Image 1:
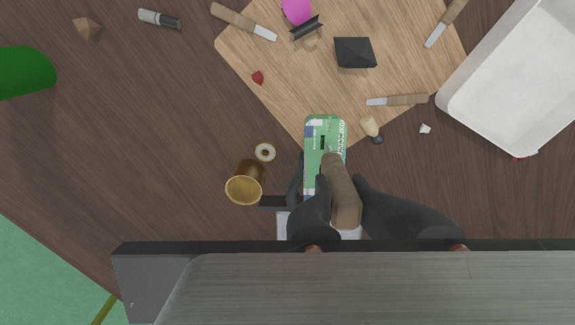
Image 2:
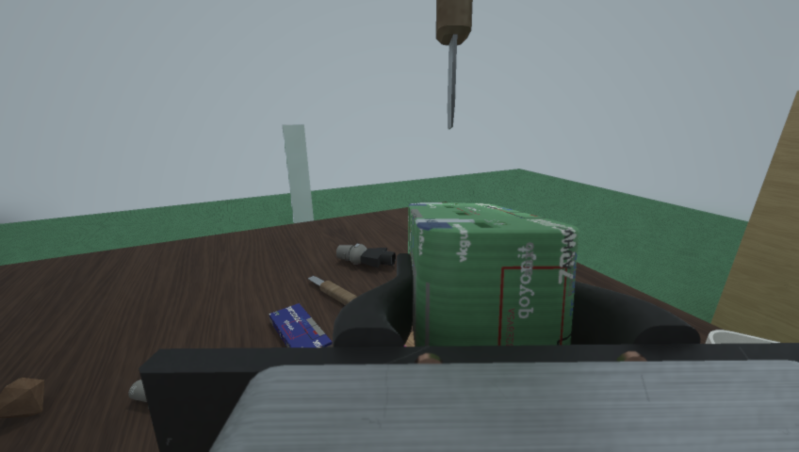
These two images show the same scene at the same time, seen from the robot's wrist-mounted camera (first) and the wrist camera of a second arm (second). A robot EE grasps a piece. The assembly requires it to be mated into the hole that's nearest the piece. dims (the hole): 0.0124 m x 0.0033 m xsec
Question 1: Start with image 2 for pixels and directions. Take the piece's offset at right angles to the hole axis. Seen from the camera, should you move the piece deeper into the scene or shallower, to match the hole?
Shallower
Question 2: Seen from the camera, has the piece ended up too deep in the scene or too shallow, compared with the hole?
Too deep
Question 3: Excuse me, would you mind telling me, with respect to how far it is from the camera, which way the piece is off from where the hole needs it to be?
Too far from the camera
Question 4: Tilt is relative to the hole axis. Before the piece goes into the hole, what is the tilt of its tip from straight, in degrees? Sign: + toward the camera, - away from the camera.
-2°
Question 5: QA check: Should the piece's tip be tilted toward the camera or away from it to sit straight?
The tip should be tilted 2° toward the camera.
